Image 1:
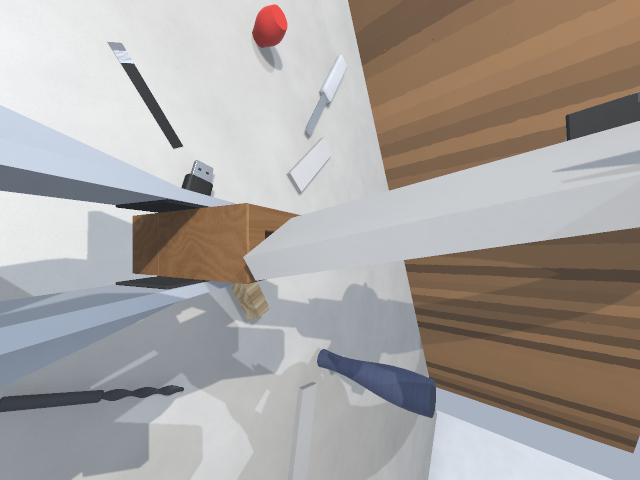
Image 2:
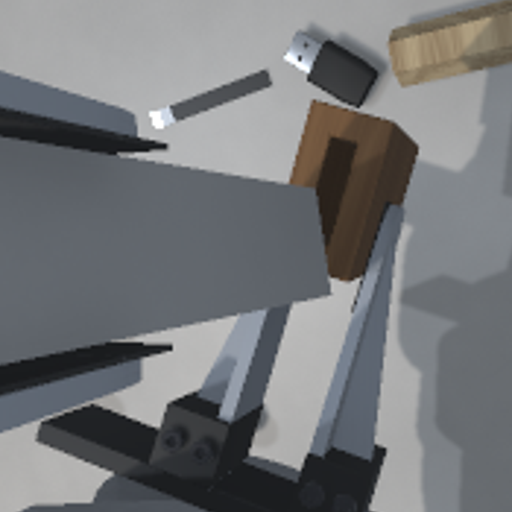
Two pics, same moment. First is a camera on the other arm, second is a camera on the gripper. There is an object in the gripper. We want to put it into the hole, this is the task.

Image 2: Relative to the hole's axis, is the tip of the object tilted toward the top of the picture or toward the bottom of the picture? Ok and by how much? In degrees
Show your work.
Tip at [311, 244]
50 mm back along its center line: [158, 247]
If it were straight, that would be at [212, 257]
The difference has a component of 9.6 px toward the top of the picture
At about 7.11 px/mm, that's 9.6 / 7.11 = 1.4 mm
Its back end leans asin(1.4 / 50) = 2° that way, so its tip points toward the bottom of the picture
Answer: 2° down
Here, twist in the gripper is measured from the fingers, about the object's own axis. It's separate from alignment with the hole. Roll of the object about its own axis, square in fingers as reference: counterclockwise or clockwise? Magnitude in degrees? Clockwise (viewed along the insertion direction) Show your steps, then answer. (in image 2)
Across its tip, its midline runs from [303, 191] to [319, 297]
Square in the fingers, that would run from [310, 190] to [312, 297]
So it's rolled about 8° counterclockwise
Answer: 8° counterclockwise
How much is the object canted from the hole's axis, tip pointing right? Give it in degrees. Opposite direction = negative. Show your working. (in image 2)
Tip at [311, 244]
50 mm back along its center line: [158, 247]
If it were straight, that would be at [212, 257]
The difference has a component of 56.7 px left
At about 6.61 px/mm, that's 56.7 / 6.61 = 8.6 mm
Its back end leans asin(8.6 / 50) = 10° that way, so its tip points right
Answer: 10
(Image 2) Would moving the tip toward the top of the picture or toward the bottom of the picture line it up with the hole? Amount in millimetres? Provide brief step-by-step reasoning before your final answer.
Tip at [311, 244], hole at [329, 190]
Gap along the axis ≈ 3.4 mm
Pushed straight in, it lands at [315, 243]
Its miss has a component of 52.6 px toward the bottom of the picture
Scale that way ≈ 4.53 px/mm
Offset = 52.6 / 4.53 = 11.6 mm
Answer: 11.6 mm up
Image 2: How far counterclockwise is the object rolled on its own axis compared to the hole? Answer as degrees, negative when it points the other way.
27
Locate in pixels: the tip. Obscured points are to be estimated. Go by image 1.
[275, 244]
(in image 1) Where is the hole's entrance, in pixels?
[290, 243]
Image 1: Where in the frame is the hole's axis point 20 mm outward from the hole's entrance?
[352, 242]
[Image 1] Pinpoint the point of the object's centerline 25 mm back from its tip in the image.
[372, 222]
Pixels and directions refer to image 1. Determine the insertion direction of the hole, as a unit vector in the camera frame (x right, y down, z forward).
[-0.91, 0.01, 0.42]
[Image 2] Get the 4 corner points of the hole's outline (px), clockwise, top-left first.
[331, 135], [357, 142], [327, 246], [301, 237]
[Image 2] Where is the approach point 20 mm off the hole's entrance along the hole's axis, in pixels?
[303, 186]
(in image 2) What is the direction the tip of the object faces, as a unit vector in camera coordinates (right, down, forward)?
[0.35, -0.01, 0.94]
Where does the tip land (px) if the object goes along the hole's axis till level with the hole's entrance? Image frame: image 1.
[265, 244]
